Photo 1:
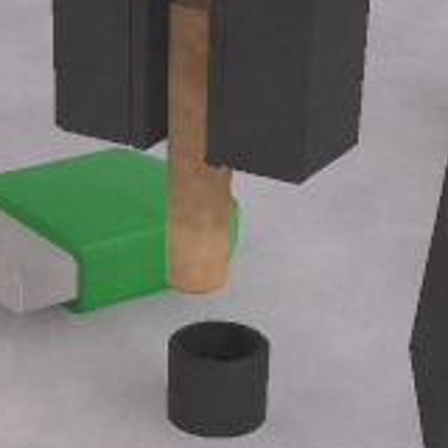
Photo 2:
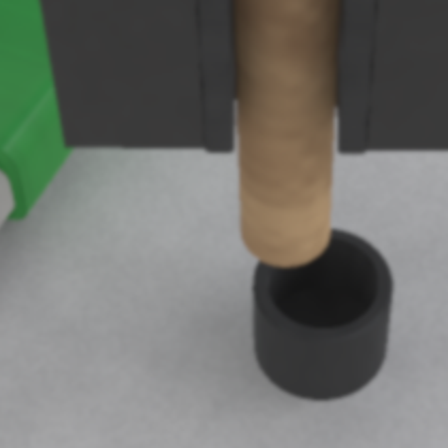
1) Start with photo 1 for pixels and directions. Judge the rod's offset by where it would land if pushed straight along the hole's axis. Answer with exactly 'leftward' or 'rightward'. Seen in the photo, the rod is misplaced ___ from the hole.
leftward
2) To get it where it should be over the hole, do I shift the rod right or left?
right
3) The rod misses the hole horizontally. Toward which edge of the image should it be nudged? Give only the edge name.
right
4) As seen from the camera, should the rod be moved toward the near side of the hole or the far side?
near
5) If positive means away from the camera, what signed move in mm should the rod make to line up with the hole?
-1.8 mm
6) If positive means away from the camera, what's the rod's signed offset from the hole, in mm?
+1.8 mm
